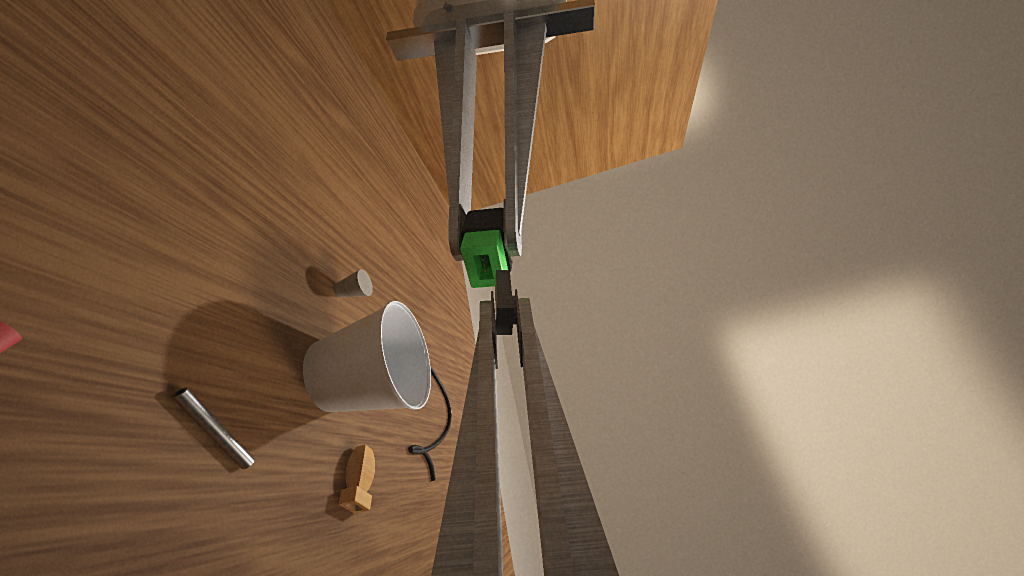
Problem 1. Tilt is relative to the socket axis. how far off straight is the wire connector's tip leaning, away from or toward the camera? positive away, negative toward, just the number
+2.4°
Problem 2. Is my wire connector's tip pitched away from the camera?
Yes.
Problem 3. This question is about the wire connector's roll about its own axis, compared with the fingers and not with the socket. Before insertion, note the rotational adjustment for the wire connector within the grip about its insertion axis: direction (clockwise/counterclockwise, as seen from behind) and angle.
Counterclockwise, 5.7°
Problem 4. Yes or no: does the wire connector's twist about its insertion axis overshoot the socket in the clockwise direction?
Yes
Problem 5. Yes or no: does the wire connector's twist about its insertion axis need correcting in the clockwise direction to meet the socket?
No
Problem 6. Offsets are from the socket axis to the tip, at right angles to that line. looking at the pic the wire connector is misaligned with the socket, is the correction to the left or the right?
to the left
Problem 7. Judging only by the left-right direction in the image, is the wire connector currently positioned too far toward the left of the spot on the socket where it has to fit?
No
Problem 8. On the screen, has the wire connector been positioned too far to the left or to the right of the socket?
It has been positioned too far to the right.
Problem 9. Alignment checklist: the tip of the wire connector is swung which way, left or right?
left
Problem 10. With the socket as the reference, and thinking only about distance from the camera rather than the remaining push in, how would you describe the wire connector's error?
Further from the camera than the target
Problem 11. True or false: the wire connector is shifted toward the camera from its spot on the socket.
False
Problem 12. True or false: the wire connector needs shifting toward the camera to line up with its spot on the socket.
True
